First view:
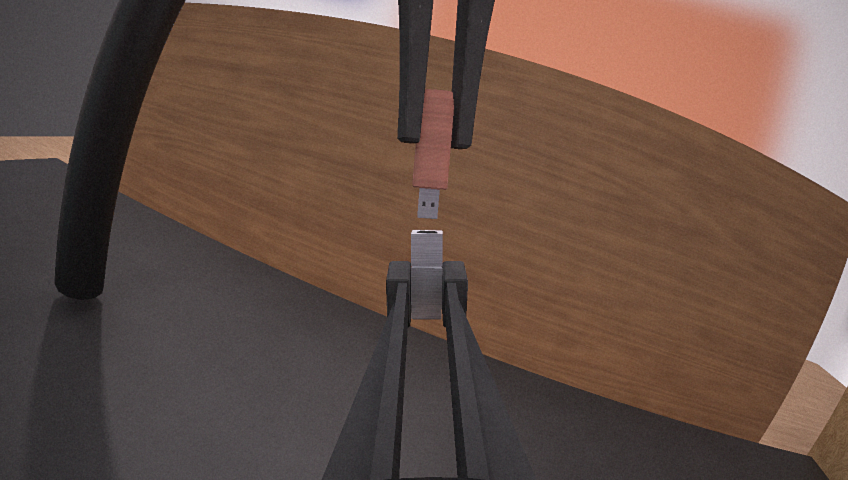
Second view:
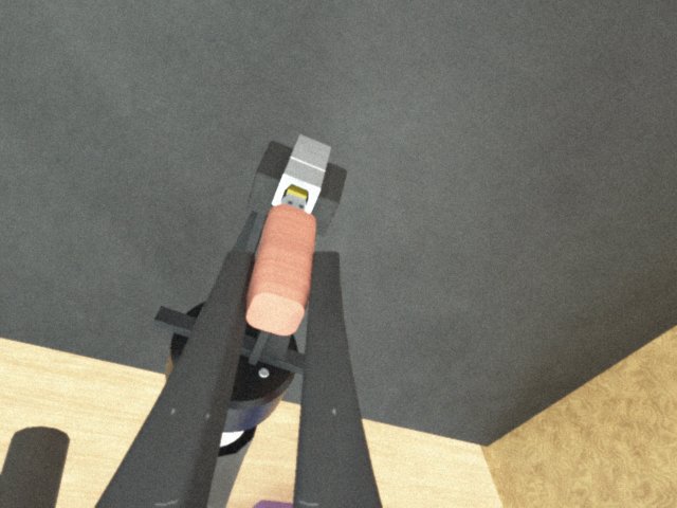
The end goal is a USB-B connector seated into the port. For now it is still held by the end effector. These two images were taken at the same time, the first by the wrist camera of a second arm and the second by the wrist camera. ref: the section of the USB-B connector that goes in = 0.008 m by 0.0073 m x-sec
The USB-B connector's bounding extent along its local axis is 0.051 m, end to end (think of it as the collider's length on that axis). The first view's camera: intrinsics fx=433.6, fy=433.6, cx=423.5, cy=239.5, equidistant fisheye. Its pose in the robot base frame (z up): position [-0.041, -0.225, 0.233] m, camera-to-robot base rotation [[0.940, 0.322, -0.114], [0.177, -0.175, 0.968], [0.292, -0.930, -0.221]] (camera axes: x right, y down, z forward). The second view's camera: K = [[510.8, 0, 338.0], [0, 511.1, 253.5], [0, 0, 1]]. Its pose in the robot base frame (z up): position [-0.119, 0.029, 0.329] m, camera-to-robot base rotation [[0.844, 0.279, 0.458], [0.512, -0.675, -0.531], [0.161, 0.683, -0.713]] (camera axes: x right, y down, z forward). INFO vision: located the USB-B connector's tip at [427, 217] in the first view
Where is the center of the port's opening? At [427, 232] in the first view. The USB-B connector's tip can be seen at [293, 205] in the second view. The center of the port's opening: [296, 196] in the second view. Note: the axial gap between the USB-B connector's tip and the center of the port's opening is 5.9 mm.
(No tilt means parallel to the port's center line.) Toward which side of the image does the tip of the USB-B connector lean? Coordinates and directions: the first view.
Left

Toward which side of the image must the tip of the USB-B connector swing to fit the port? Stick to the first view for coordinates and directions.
Right

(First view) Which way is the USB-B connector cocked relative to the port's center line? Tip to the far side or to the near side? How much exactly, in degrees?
near side, 1°

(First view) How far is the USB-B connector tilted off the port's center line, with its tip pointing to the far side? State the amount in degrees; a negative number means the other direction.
-1

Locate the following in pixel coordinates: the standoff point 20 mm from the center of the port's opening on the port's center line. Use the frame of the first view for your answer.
[427, 183]

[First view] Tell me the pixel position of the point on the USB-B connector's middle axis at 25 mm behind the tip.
[432, 156]

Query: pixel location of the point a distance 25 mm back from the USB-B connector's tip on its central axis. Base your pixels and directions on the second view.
[285, 250]

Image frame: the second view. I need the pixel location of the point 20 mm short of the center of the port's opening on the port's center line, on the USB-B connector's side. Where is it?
[285, 228]

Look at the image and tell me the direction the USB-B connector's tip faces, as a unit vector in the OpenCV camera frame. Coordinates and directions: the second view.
[0.01, -0.56, 0.83]

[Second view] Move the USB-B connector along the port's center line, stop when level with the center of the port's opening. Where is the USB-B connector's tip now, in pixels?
[296, 196]

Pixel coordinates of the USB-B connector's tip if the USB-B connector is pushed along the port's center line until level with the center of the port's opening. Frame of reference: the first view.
[427, 232]
